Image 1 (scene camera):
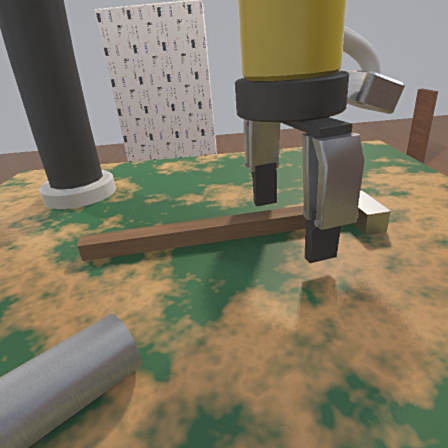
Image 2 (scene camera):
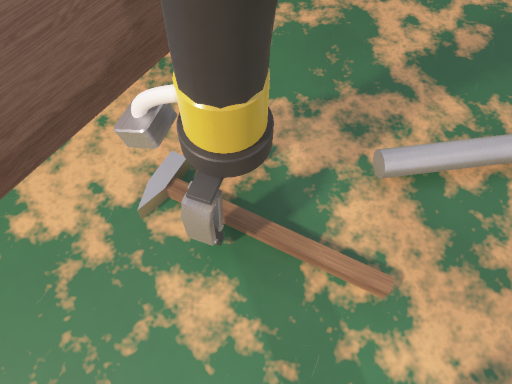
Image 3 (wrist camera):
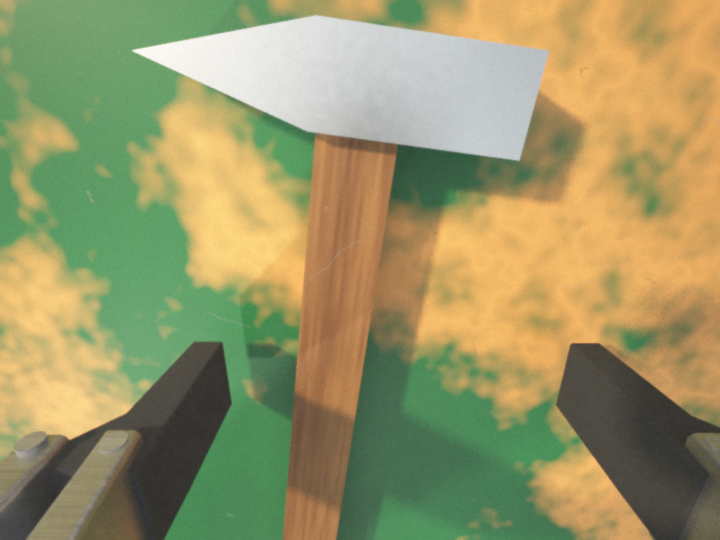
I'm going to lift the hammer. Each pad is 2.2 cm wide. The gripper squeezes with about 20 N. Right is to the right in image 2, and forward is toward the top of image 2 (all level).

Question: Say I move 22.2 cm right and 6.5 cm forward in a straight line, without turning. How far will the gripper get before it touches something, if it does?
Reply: About 2.8 cm
